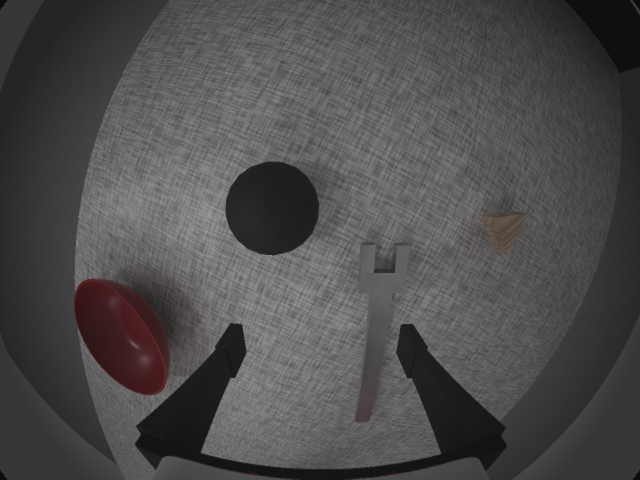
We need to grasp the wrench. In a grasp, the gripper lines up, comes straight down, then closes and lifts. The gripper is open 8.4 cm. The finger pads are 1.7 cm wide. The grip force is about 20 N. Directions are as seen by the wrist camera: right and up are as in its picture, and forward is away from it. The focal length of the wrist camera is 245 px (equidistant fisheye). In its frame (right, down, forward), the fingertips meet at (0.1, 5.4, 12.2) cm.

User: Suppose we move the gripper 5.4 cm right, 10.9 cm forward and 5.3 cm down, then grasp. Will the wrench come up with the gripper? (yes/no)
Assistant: yes

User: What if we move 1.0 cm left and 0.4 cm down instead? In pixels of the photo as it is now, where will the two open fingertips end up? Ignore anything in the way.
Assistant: (228, 343) and (379, 346)

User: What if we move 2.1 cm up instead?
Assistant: (242, 303) and (400, 303)
